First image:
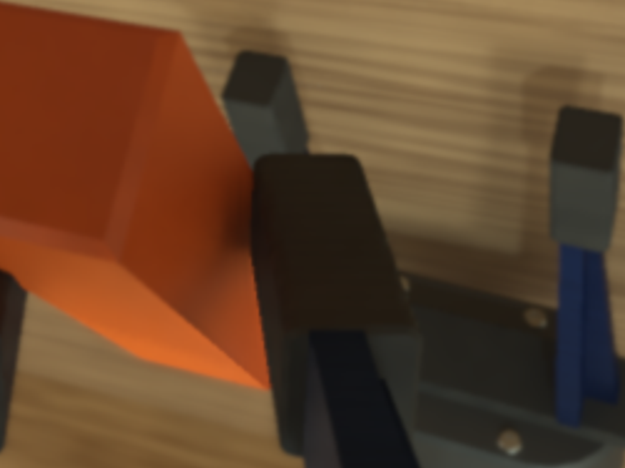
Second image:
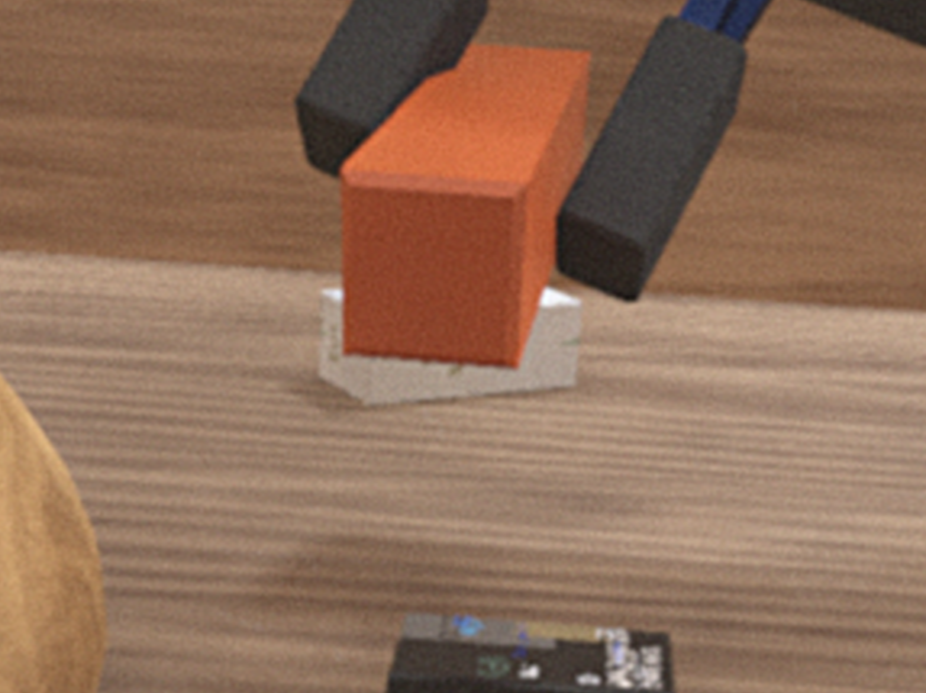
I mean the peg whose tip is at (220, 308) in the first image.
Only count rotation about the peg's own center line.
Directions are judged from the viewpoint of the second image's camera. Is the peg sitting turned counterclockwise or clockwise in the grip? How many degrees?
Counterclockwise, 15°

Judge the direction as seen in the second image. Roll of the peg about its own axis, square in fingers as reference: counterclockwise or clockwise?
Counterclockwise

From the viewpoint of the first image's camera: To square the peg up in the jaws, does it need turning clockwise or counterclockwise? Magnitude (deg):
Counterclockwise, 15°

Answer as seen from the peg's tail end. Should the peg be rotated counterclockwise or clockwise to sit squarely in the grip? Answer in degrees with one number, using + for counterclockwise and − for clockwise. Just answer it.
15
